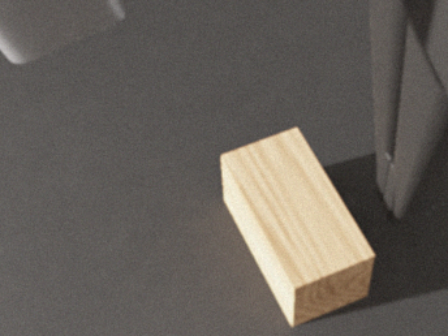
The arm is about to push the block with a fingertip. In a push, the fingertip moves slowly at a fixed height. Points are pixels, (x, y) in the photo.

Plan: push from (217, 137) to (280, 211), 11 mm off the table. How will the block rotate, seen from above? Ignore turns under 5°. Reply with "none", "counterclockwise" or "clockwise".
none
